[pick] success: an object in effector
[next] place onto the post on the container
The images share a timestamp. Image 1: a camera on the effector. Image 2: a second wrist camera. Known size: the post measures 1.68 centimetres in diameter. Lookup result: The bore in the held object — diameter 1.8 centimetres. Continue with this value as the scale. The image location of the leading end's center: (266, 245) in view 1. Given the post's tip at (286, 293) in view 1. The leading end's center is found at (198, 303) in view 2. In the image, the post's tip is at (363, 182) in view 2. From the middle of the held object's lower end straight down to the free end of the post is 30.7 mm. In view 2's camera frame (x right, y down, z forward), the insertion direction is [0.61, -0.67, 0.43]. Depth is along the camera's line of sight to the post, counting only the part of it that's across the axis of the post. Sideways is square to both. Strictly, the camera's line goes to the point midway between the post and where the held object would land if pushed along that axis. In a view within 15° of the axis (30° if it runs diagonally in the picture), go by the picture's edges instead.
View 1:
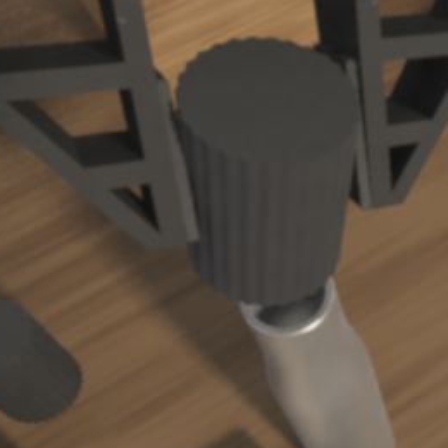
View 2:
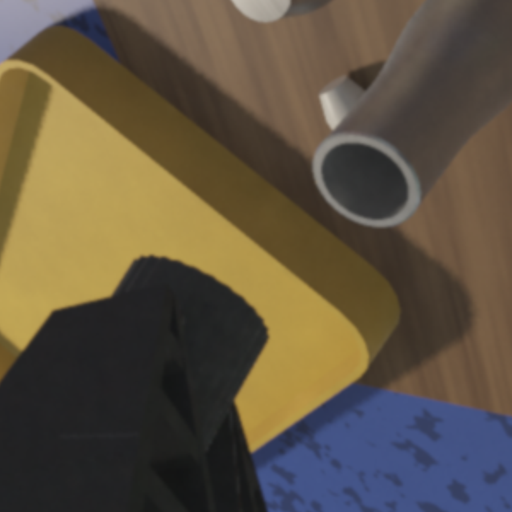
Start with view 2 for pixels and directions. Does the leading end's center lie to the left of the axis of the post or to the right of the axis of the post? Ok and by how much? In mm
left, 7 mm
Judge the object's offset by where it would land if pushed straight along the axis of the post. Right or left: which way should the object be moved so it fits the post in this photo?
right
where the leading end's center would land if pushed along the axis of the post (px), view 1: (304, 333)
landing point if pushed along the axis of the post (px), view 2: (310, 172)
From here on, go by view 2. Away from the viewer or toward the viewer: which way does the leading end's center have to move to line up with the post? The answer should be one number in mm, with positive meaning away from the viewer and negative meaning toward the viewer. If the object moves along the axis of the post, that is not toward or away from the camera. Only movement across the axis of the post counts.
-5
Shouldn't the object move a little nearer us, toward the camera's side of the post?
Yes
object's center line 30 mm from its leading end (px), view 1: (270, 102)
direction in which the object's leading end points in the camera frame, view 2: [0.52, -0.81, 0.27]
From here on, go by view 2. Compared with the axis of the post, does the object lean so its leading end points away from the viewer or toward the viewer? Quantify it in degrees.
toward, 11°
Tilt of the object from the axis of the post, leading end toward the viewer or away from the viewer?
toward
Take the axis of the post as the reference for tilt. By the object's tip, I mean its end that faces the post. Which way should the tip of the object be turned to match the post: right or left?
Right
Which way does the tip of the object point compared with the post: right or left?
Left
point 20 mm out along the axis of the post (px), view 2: (294, 268)
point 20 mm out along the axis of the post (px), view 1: (262, 237)
